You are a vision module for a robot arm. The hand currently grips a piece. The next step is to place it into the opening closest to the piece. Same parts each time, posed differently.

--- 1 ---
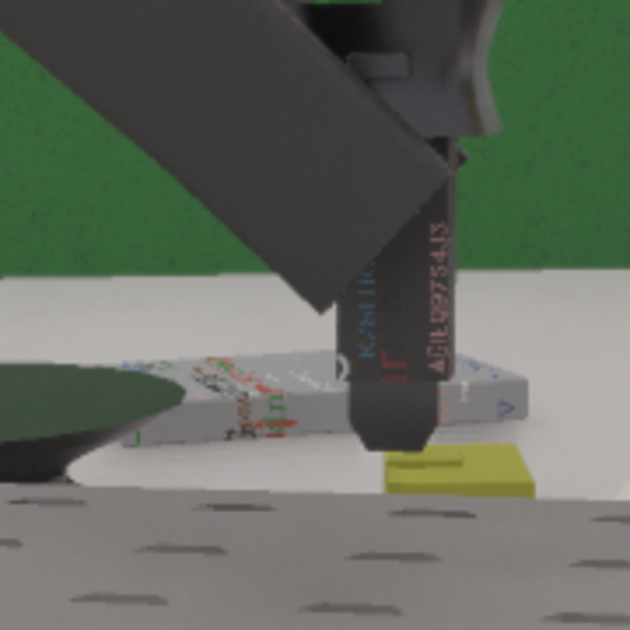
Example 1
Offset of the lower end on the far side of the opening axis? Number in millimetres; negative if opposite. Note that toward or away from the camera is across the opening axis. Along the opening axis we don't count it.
0.0

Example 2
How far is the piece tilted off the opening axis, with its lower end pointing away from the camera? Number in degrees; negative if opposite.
0

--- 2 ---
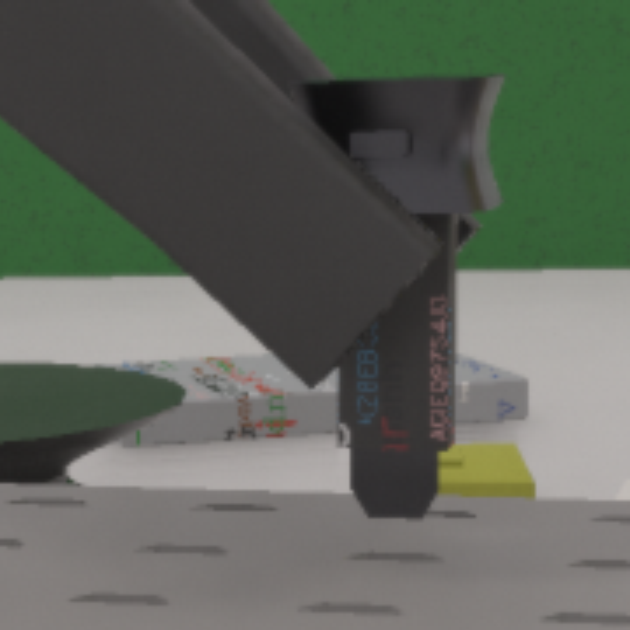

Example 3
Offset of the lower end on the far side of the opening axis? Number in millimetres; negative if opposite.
0.0

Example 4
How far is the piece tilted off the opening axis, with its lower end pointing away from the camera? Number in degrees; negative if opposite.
0

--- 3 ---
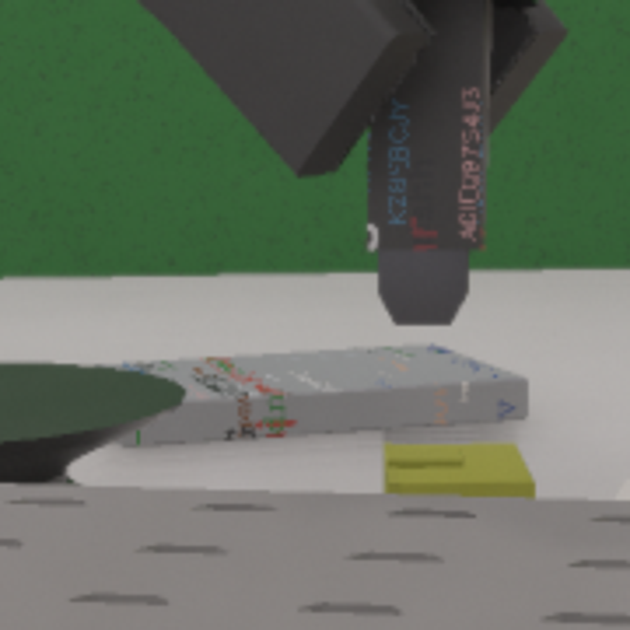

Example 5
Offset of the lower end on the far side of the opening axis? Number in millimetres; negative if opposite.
4.4

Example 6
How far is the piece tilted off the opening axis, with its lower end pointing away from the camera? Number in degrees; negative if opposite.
-6

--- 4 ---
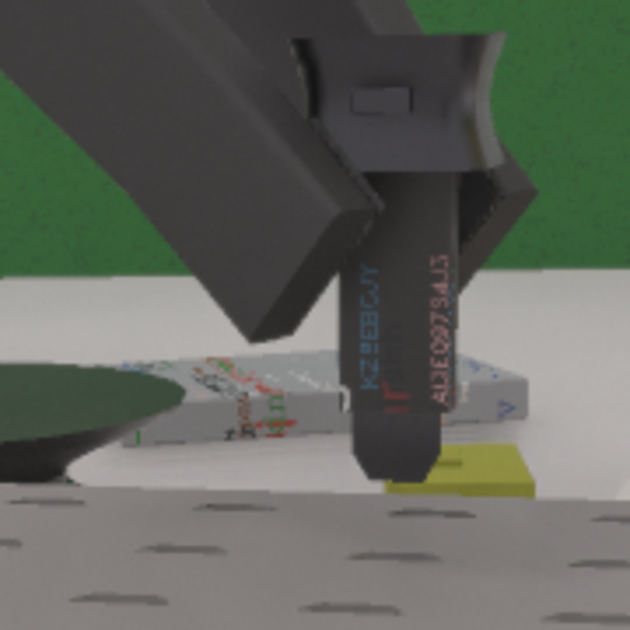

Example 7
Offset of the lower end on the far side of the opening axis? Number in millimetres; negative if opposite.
-0.7

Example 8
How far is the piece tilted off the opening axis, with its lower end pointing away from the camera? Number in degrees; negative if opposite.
0

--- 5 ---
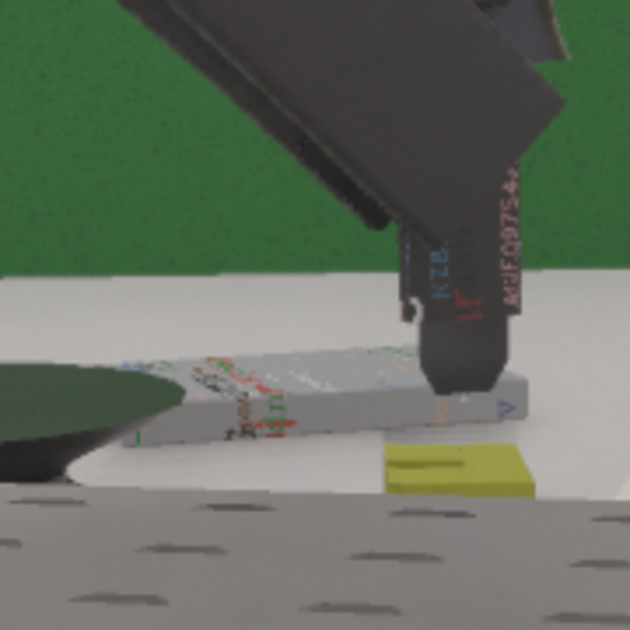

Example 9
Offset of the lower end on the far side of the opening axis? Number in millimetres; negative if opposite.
-1.2

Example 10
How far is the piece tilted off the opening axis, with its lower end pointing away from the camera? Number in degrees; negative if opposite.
0

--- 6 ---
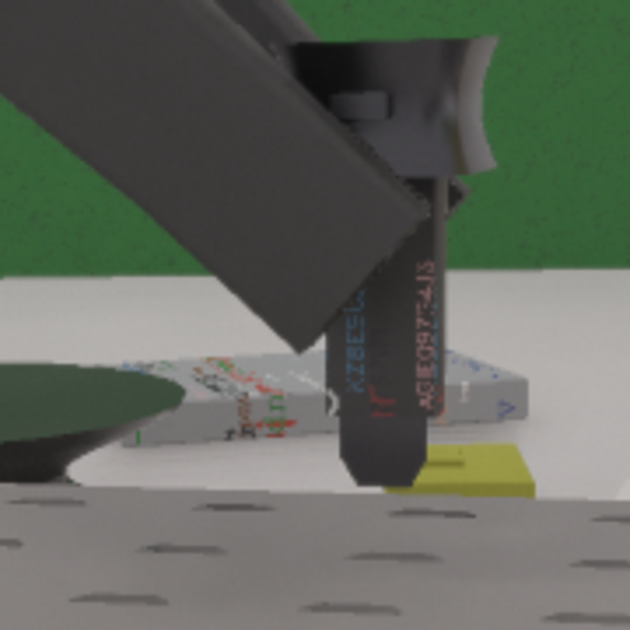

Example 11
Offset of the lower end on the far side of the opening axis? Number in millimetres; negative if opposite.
-1.3

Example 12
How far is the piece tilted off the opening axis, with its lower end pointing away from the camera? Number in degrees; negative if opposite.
0

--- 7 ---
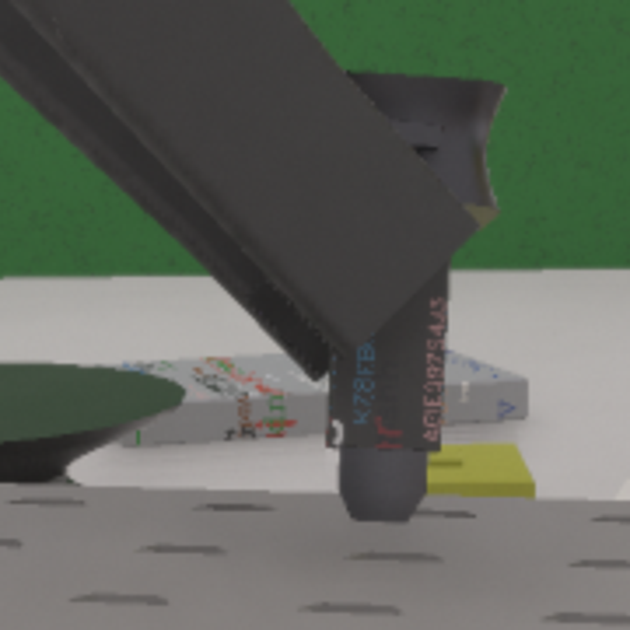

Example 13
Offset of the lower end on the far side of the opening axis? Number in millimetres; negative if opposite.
-0.4

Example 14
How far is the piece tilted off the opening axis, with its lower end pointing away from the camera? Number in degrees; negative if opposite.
-14

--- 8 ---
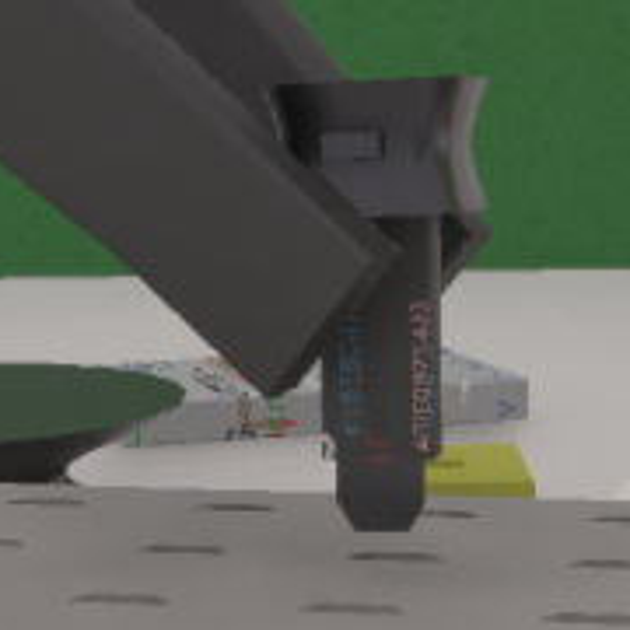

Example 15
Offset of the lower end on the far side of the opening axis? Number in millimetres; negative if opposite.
-6.8

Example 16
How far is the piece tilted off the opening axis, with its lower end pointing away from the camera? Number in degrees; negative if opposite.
-3
